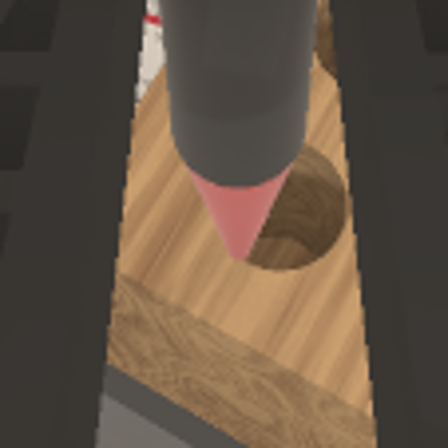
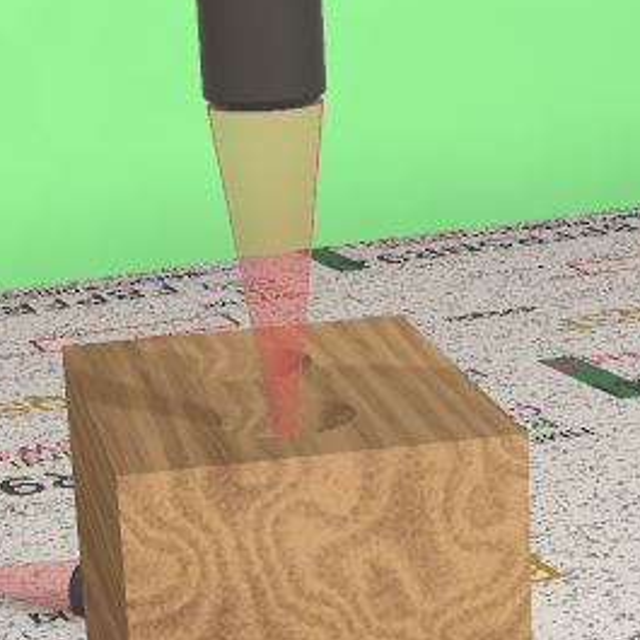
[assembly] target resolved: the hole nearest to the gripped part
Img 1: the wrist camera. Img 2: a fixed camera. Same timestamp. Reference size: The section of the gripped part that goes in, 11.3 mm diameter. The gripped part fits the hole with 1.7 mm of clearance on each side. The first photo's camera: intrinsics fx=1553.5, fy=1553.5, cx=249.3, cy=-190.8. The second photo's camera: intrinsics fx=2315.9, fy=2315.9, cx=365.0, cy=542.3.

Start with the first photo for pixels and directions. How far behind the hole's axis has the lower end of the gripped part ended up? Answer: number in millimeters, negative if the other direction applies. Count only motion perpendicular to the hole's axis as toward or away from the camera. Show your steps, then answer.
The first photo: lower end at [238, 249], hole at [279, 203]
The second photo: lower end at [284, 433], hole at [285, 416]
Let g be the gap along the axis, d the offset away from the first photo's camera, and s the offset to the right in the first photo
s ≈ -4.1 mm
In the first photo it looks -5.0 mm out along the axis: 0.34 g + 0.94 d + 0.03 s = -5.0
In the second photo it looks -1.7 mm out along the axis: 0.96 g + 0.22 d + 0.16 s = -1.7
Solving: g = 0.1 mm, d = -5.2 mm
Final answer: -5.2

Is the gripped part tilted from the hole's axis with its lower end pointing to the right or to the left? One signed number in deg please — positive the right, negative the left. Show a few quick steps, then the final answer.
Lower end at [238, 249]
50 mm back along its center line: [238, 39]
If it were straight, that would be at [240, 42]
The difference has a component of 1.7 px to the left
At about 12.79 px/mm, that's 1.7 / 12.79 = 0.1 mm
Its top leans asin(0.1 / 50) = 0° that way
Final answer: 0

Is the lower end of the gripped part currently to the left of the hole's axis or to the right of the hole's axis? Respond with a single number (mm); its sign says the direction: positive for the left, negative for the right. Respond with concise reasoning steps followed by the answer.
Lower end at [238, 249], hole at [279, 203]
Gap along the axis ≈ 0.2 mm
Pushed straight in, it lands at [238, 250]
Its miss has a component of 38.6 px to the left
Scale that way ≈ 9.45 px/mm
Offset = 38.6 / 9.45 = 4.1 mm
Final answer: 4.1
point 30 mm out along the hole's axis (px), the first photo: [287, 88]
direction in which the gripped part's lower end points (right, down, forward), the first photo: [-0.01, 0.56, 0.83]
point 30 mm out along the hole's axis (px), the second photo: [269, 123]
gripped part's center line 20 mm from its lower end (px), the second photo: [273, 235]
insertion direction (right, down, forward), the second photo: [0.04, 0.94, 0.33]
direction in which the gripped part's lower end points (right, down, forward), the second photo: [0.05, 0.94, 0.32]
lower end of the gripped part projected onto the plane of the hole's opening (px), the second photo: [284, 434]
